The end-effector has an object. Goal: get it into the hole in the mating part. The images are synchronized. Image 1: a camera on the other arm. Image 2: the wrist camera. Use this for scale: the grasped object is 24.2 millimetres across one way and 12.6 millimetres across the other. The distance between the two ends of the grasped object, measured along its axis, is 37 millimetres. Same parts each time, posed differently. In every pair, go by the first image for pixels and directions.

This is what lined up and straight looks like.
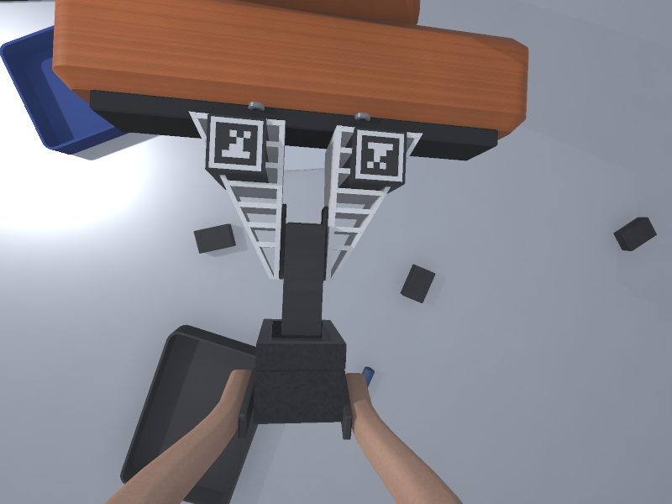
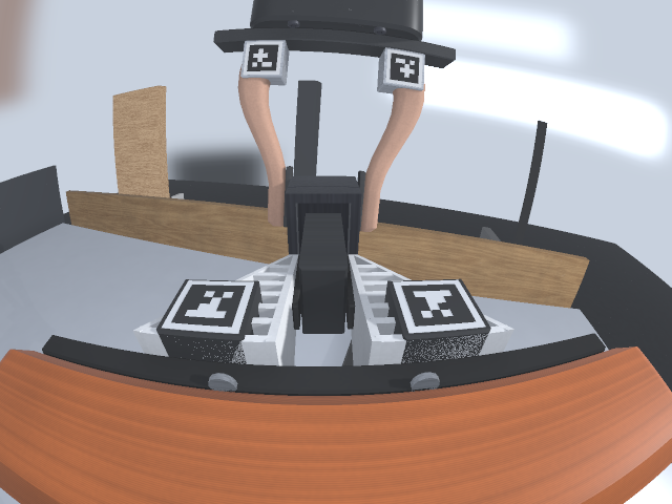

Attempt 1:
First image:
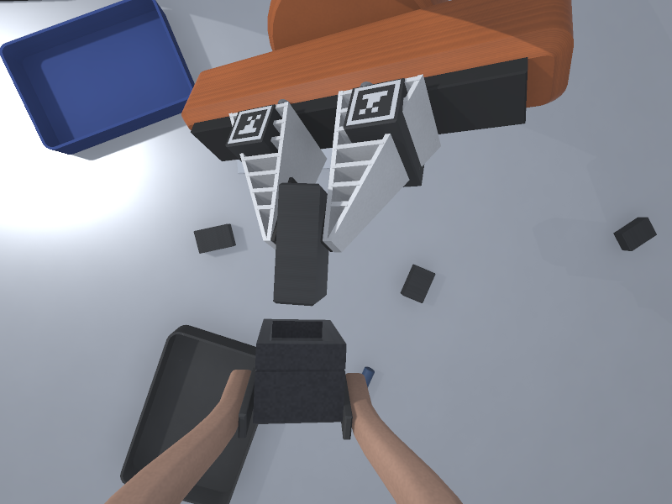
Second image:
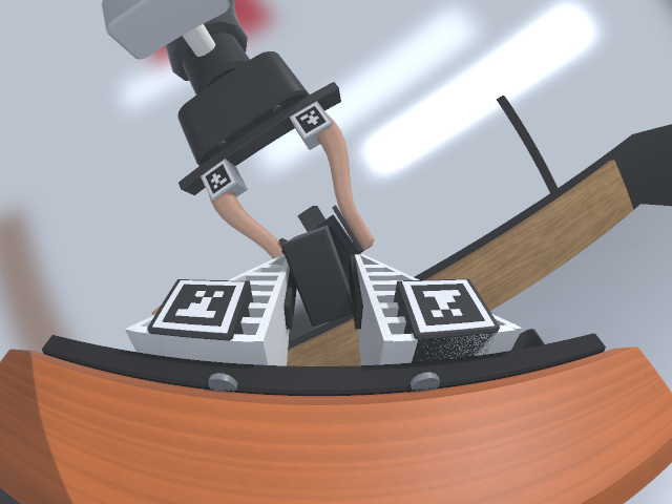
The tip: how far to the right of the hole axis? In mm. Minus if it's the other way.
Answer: 0.5
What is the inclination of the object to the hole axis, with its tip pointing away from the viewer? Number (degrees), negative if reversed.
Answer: 0
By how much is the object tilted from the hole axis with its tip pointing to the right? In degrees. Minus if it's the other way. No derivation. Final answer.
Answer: 0
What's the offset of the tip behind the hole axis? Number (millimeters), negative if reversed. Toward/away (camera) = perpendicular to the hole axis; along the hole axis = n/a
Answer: -7.3

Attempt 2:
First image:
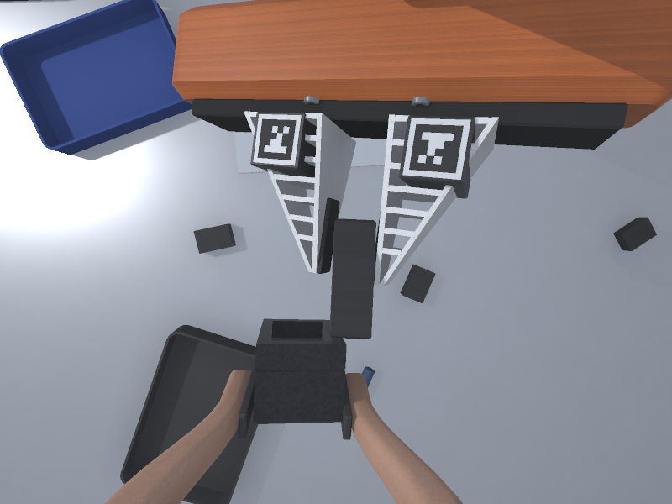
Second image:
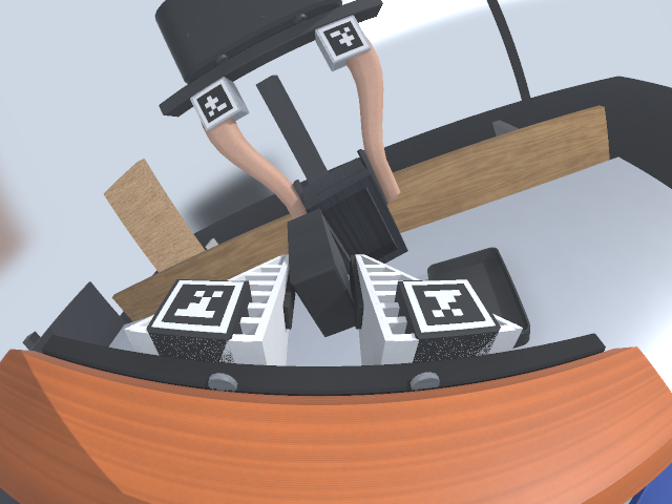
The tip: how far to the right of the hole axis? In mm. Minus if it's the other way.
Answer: 16.9
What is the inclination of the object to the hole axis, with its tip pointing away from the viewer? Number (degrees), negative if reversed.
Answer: 0
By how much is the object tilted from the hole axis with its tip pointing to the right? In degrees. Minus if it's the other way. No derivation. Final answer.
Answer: 0
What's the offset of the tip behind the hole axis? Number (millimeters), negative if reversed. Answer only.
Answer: -5.2

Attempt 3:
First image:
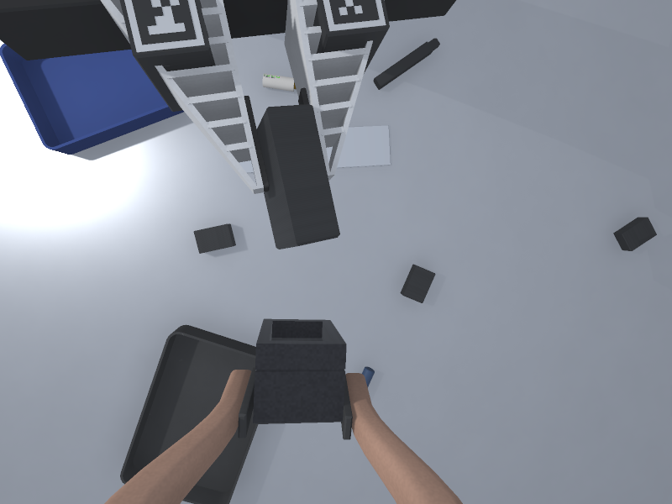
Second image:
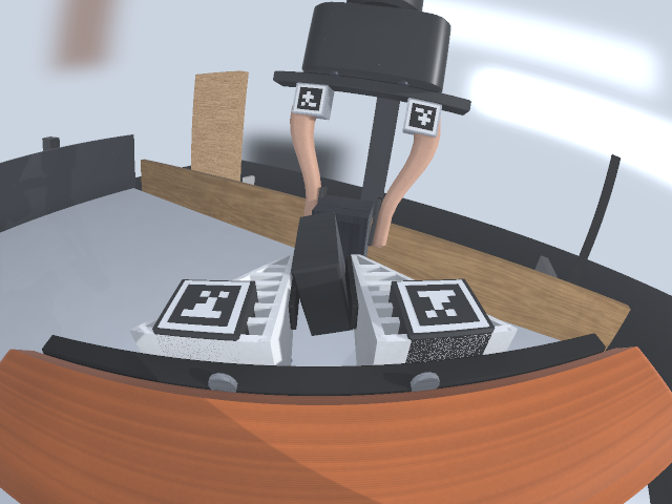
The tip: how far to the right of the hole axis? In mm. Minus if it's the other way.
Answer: 0.9
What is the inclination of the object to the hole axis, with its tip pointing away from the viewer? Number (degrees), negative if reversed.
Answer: 2
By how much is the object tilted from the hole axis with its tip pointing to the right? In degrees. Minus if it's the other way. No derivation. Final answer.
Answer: 15
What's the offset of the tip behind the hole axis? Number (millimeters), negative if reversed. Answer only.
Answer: -19.9

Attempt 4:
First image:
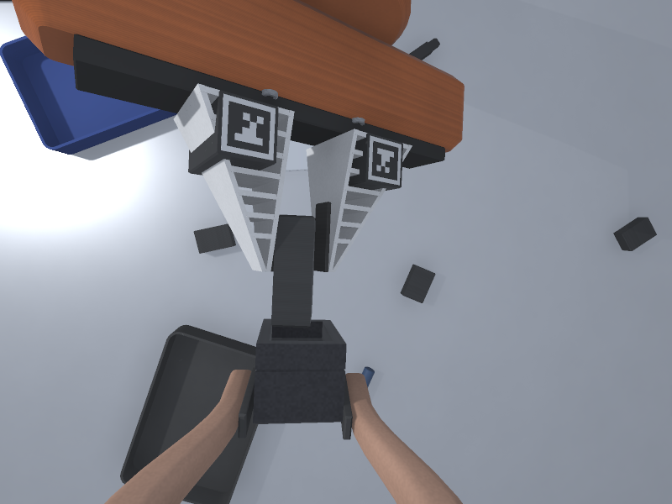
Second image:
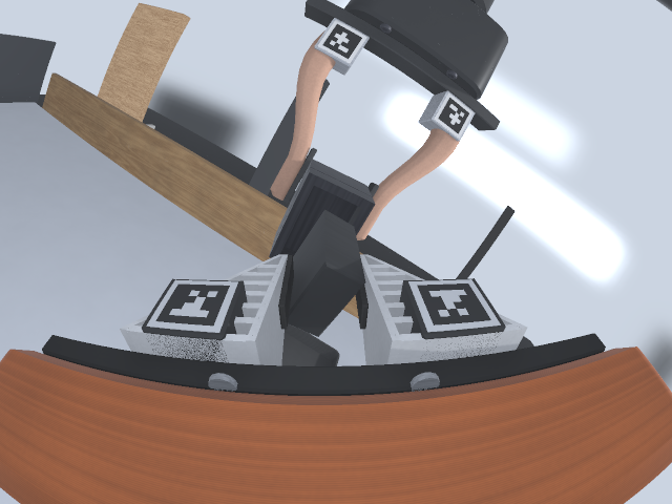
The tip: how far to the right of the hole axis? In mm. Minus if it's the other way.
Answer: -2.3
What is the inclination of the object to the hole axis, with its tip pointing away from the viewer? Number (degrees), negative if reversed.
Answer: 0
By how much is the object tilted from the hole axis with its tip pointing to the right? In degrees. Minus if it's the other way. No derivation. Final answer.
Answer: 0
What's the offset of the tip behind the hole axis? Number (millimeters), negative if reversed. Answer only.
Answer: 2.3

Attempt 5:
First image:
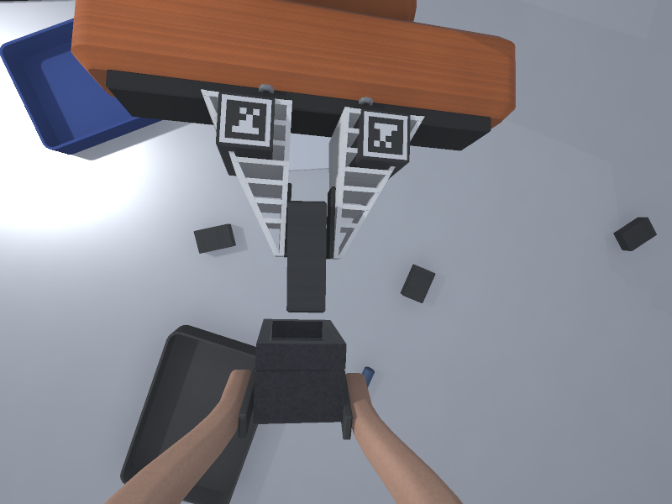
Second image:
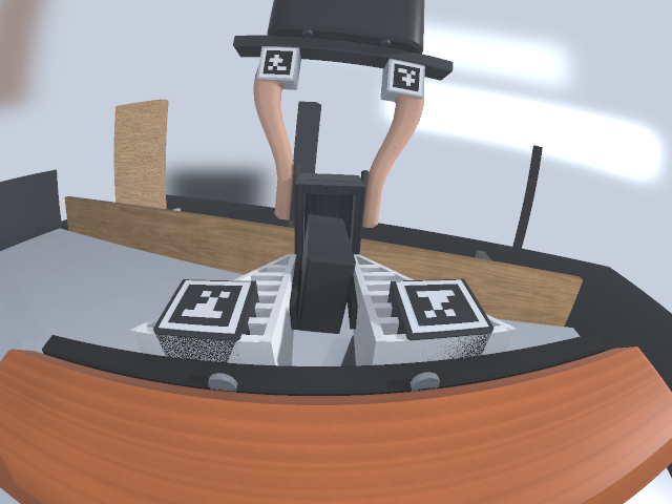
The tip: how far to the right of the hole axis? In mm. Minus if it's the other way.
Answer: 2.6
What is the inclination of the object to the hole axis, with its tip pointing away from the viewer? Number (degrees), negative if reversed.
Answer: 1
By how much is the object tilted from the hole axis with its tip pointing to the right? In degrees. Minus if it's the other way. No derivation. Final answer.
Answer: 2
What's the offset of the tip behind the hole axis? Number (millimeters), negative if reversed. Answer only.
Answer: 2.6
